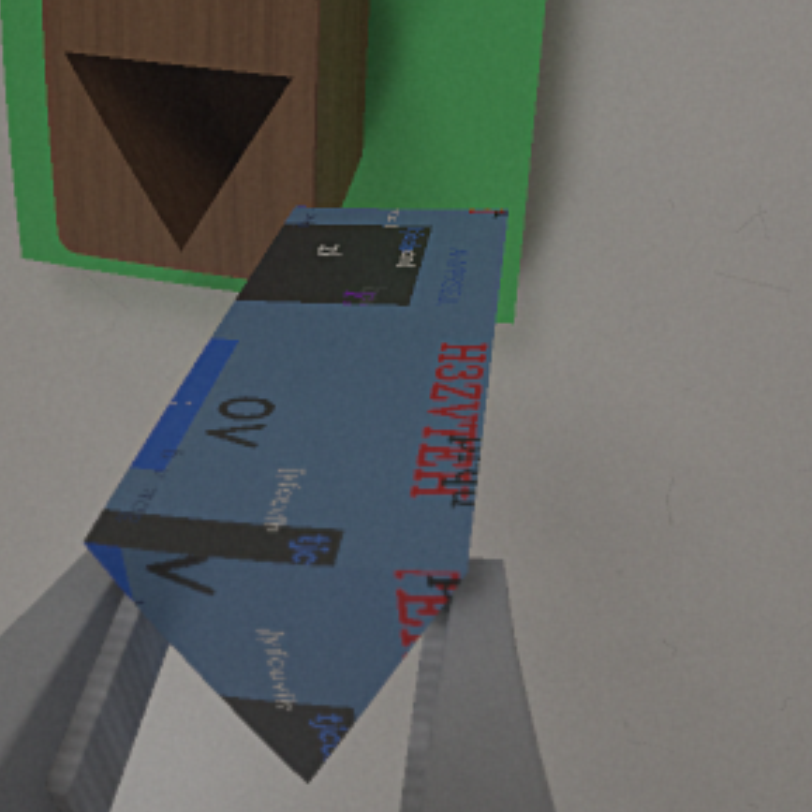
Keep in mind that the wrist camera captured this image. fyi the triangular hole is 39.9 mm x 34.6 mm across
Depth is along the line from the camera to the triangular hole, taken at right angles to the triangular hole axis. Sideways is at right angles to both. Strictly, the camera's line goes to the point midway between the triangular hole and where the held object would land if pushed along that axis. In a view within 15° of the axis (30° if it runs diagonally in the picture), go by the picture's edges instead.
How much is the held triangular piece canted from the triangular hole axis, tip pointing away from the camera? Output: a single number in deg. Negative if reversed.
6

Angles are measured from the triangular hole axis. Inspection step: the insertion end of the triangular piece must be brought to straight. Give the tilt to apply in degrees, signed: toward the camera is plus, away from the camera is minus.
6°
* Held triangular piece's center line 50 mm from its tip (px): [349, 430]
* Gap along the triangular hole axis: 10 mm
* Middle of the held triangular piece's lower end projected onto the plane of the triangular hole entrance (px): [411, 235]

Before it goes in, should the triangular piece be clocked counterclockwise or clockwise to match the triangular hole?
clockwise

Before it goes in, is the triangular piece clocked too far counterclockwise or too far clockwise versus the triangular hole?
counterclockwise
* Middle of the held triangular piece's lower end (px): [403, 266]

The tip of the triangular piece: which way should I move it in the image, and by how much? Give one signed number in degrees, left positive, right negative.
3°

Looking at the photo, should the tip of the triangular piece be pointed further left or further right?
It should be pointed further left.
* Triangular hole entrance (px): [176, 130]
